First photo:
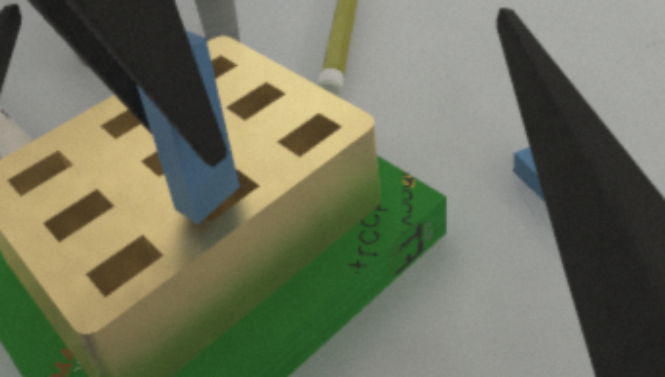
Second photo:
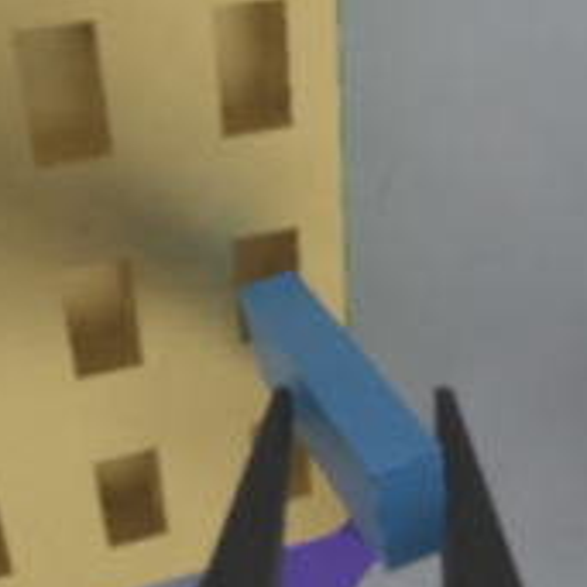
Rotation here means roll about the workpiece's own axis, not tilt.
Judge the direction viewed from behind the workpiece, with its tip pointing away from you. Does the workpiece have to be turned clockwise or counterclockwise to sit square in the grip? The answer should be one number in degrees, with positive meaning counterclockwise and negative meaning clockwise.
-9
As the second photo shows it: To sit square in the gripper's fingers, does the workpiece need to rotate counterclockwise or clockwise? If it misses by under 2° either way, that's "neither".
clockwise
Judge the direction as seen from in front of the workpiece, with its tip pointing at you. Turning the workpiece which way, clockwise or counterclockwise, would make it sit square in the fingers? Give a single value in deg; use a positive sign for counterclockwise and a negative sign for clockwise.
9
